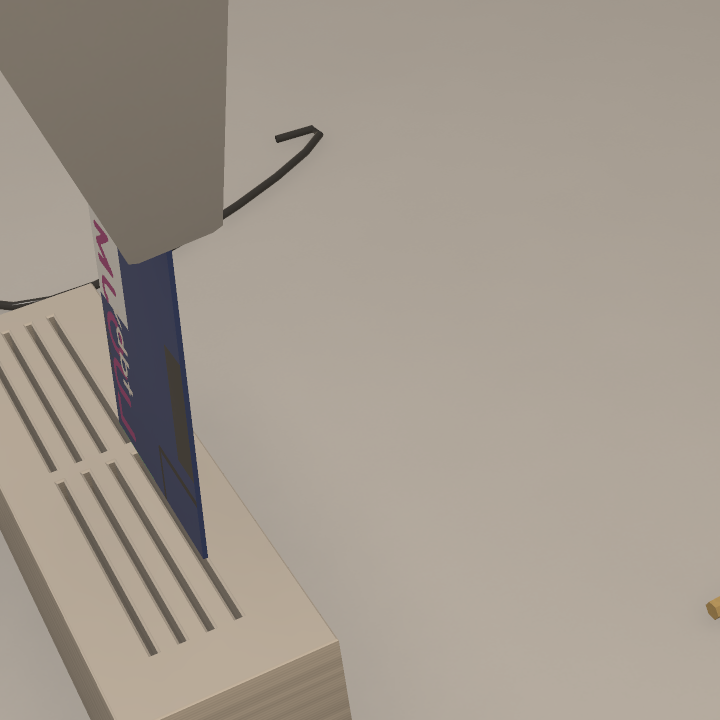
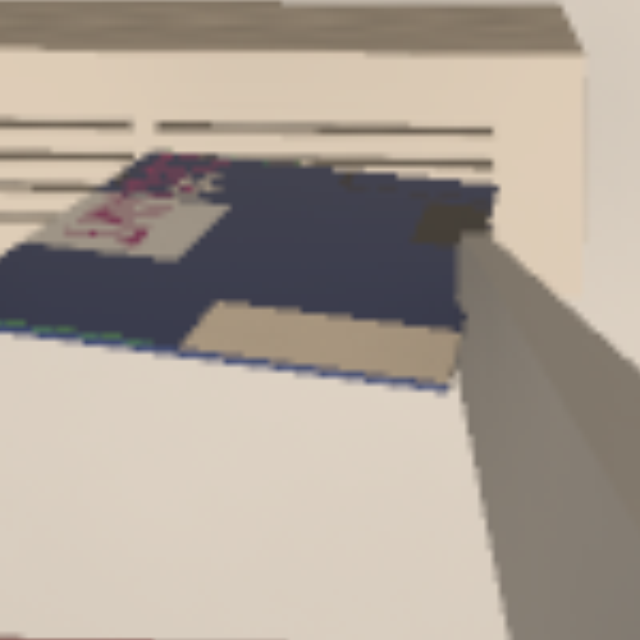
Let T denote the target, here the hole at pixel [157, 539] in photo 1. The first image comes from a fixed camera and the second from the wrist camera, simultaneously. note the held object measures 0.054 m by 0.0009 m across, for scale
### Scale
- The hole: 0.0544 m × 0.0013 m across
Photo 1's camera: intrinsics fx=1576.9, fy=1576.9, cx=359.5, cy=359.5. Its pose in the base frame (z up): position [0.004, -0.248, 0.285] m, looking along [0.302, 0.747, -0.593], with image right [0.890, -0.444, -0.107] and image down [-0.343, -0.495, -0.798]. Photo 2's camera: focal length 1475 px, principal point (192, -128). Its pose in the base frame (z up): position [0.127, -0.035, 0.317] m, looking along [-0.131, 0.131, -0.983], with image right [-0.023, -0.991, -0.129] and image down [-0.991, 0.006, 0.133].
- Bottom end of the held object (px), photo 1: (160, 486)
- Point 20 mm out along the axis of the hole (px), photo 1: (137, 459)
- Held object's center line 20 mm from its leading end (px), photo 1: (148, 391)
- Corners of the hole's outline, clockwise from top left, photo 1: (109, 465), (115, 462), (212, 623), (205, 626)
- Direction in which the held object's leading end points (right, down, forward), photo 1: [0.05, 0.89, 0.45]
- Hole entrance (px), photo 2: (322, 162)
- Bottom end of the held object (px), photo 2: (319, 169)
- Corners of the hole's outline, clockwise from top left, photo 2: (163, 155), (486, 161), (486, 169), (163, 162)
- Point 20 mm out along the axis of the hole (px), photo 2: (316, 205)
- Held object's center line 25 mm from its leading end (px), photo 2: (289, 207)
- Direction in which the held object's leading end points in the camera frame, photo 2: [0.25, -0.01, 0.97]
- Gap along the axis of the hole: 12.1 mm
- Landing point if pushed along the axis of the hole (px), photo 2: (323, 144)
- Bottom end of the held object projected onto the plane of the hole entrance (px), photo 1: (172, 533)
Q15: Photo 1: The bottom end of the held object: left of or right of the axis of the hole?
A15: Right
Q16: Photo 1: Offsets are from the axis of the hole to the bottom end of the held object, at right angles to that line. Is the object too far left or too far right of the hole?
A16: right
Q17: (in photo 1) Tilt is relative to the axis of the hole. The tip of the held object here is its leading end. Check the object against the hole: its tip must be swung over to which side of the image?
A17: Right
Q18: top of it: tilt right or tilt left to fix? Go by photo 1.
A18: left
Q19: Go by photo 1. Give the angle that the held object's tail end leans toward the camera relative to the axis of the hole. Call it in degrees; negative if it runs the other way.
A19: -8
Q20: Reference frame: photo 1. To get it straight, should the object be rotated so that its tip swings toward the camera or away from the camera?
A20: Away from the camera
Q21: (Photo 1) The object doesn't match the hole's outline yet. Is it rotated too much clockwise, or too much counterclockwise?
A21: It's rotated too much clockwise.
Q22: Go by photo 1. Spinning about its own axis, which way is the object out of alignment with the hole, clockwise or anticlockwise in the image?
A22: It's out clockwise.
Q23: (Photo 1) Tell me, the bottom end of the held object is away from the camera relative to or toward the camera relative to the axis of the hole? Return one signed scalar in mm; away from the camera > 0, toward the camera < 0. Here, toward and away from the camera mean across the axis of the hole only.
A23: 0.4
